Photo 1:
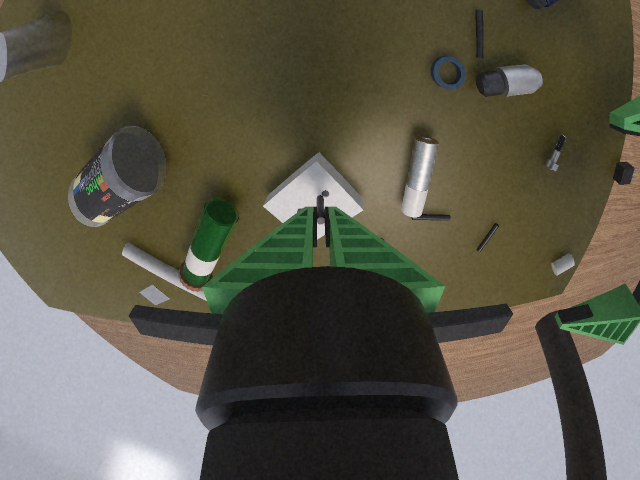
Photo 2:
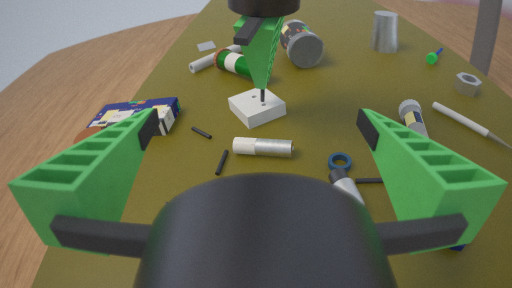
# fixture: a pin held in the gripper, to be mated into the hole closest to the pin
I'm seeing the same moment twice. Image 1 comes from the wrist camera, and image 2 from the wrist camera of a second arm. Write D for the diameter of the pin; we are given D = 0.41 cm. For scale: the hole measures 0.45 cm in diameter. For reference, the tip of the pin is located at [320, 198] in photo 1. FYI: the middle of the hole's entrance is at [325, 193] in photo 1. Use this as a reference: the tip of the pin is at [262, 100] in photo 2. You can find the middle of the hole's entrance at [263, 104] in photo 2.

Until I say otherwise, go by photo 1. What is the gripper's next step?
Tilt the pin's back end 5 degrees to the left and 10 degrees further from the camera, pivoting on its tip. Move the pin 2.7 mm to the right and 2.0 mm nearer to the camera. Then push it straight in.
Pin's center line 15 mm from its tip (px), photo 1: [320, 209]
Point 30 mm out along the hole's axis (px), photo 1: [321, 224]
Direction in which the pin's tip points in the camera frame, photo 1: [-0.01, -0.54, 0.84]
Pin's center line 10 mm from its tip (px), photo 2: [262, 92]
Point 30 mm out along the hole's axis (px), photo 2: [260, 77]
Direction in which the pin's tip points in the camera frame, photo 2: [-0.01, 0.68, 0.73]
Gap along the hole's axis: 2.8 mm
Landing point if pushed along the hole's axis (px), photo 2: [262, 103]
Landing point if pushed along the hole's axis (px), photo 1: [320, 195]
